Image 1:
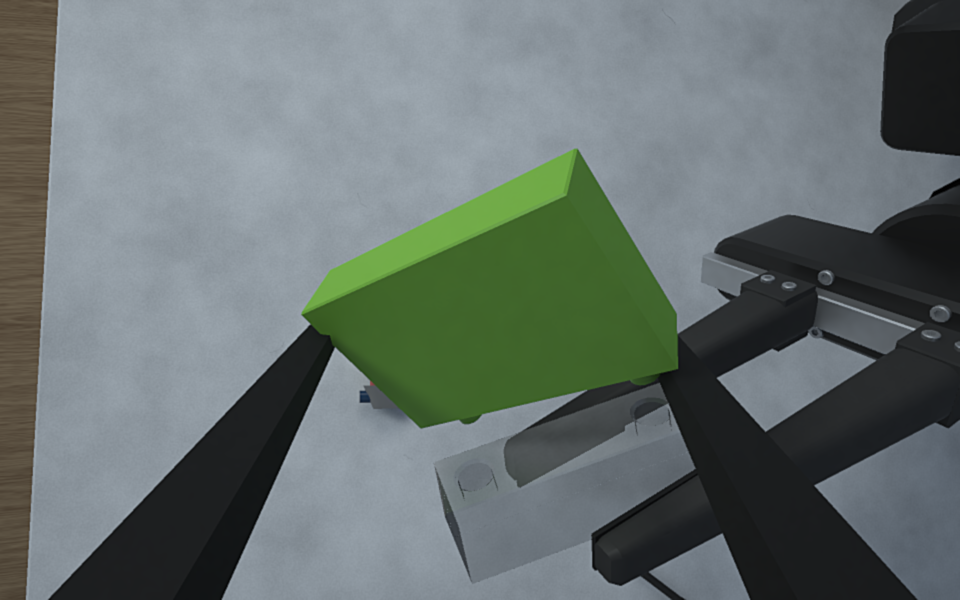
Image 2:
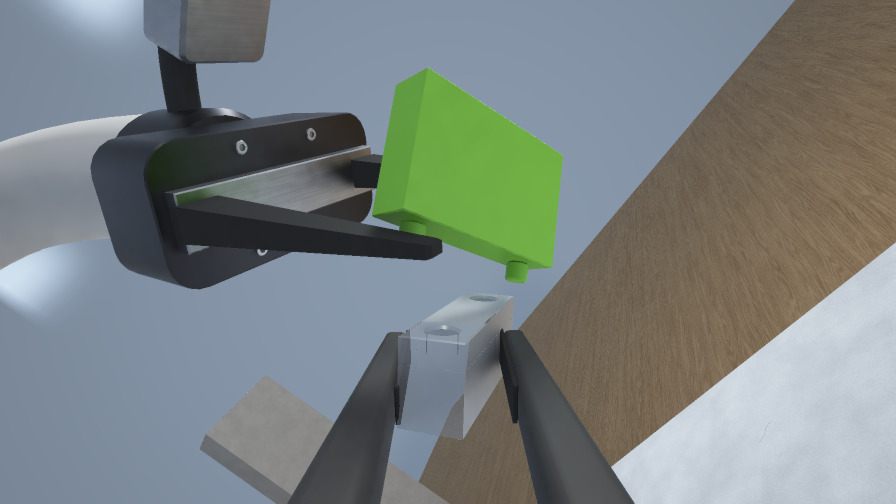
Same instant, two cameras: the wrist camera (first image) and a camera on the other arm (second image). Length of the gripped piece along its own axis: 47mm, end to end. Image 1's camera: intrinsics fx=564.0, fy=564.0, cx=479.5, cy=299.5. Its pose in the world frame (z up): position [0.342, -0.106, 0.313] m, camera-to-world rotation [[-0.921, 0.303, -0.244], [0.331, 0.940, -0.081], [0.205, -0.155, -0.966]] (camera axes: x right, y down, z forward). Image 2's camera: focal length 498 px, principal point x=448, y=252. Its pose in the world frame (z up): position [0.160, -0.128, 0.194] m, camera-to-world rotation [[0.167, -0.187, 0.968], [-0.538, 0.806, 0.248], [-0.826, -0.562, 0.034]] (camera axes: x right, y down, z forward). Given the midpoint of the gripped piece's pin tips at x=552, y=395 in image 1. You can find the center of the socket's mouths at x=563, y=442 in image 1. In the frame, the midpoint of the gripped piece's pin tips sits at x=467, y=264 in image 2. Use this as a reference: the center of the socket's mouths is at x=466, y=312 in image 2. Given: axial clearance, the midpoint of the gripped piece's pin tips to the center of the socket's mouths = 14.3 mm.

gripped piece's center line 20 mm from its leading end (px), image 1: x=502, y=335
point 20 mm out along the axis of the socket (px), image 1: x=547, y=374
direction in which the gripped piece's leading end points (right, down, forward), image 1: [0.57, 0.69, 0.46]
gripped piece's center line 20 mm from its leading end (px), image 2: x=476, y=201
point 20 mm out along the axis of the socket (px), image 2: x=468, y=245
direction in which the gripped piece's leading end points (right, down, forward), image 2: [-0.14, 0.96, -0.23]
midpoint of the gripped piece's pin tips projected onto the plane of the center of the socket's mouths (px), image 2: x=466, y=312
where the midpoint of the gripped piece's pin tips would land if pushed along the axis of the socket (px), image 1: x=563, y=442
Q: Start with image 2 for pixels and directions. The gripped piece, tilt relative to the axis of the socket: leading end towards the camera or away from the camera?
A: towards
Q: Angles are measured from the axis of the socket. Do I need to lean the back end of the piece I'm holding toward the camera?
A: Yes.
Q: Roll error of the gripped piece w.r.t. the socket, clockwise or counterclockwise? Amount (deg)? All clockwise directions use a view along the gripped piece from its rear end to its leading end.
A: 31.1° clockwise
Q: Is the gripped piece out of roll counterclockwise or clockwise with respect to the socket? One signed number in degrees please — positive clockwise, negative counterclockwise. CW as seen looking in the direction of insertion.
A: +31.1
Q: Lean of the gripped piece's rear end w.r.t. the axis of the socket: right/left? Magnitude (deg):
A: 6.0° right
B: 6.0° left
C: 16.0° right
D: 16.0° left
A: A
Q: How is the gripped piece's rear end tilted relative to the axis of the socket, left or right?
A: right
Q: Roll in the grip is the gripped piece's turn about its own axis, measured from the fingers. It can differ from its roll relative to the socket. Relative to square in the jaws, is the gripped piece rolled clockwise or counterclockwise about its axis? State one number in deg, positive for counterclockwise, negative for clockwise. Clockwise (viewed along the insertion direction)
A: -14.8
